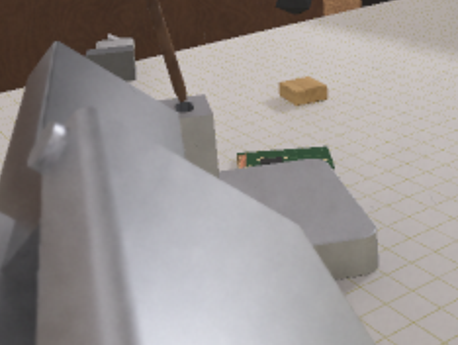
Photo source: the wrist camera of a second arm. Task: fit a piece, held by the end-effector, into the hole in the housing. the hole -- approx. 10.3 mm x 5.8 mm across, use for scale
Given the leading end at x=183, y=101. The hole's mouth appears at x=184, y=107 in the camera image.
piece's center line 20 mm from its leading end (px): x=165, y=42
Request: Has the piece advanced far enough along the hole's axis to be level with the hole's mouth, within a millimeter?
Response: yes
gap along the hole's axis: 1.0 mm
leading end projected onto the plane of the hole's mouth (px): x=184, y=104
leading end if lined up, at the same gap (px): x=184, y=104
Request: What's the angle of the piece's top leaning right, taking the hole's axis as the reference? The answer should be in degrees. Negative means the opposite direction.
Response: -12
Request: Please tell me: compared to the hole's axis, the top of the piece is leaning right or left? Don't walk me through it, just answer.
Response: left
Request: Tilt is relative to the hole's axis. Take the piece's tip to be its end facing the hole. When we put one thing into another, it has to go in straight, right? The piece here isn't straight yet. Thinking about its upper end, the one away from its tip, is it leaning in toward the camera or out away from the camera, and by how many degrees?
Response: Out away from the camera, 18 degrees.
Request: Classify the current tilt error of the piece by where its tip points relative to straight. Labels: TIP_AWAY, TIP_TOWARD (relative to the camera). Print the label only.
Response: TIP_TOWARD
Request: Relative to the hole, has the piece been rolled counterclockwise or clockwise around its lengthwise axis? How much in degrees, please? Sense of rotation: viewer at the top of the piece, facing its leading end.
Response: Hard to tell from this view: probably between 25° clockwise and 11° counterclockwise. I'd look again from closer, or from another side.
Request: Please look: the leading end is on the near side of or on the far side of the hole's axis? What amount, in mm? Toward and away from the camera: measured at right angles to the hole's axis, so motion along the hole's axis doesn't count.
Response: 2.7 mm to the far side
